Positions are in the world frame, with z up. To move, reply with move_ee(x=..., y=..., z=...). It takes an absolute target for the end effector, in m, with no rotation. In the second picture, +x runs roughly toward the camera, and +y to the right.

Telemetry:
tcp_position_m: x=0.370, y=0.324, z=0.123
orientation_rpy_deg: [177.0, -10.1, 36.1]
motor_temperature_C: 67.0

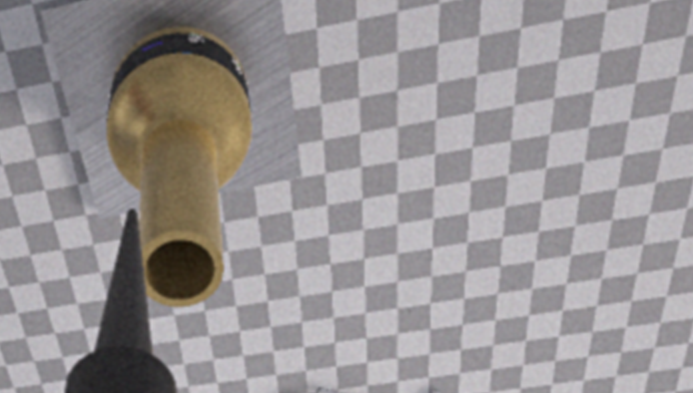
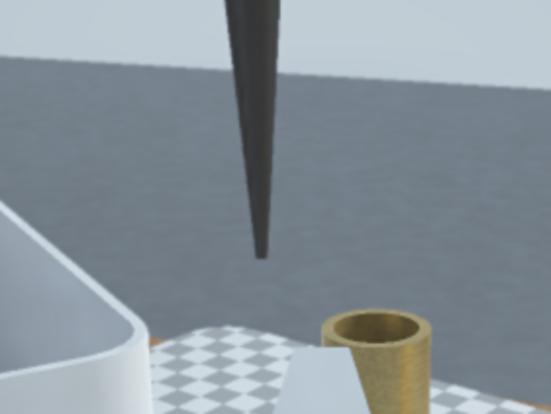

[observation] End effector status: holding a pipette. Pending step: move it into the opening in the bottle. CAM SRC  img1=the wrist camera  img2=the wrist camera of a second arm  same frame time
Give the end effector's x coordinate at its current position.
0.370

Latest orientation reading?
[177.0, -10.1, 36.1]

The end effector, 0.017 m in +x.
move_ee(x=0.387, y=0.324, z=0.123)
